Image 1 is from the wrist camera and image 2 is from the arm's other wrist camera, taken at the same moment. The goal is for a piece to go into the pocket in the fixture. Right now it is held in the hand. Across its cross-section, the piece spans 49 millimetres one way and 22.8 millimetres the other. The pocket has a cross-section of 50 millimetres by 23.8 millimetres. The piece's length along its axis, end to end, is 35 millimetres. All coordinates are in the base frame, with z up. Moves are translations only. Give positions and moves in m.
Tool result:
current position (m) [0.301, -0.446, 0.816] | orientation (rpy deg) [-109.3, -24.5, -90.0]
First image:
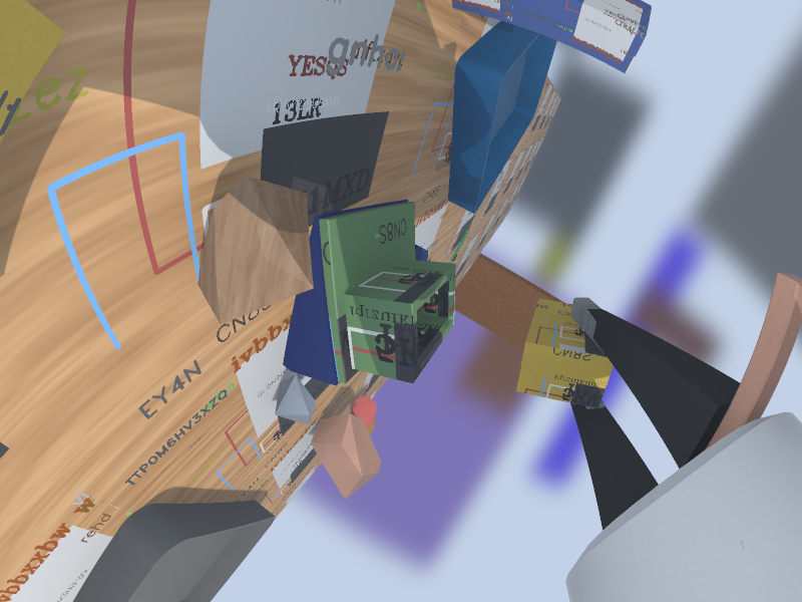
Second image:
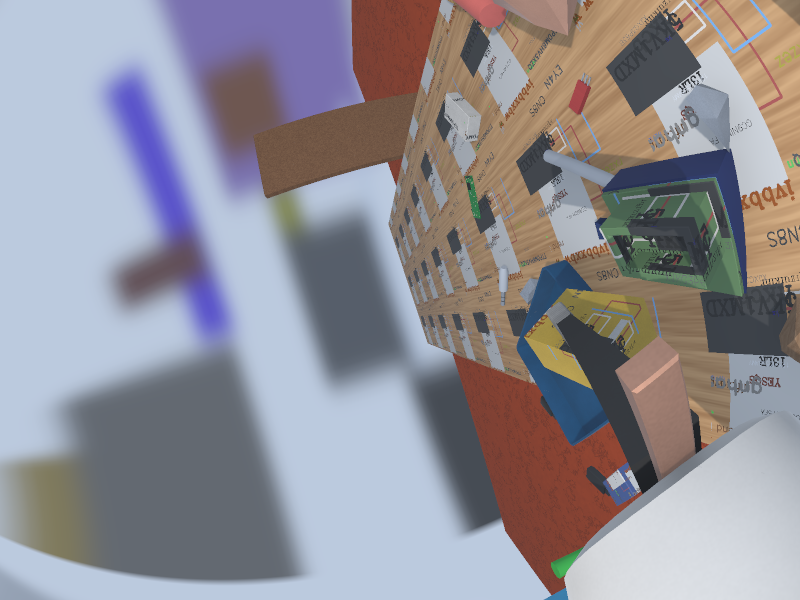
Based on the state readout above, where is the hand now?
[0.301, -0.446, 0.816]
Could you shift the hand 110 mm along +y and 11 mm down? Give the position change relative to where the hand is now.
[0.000, 0.110, -0.011]
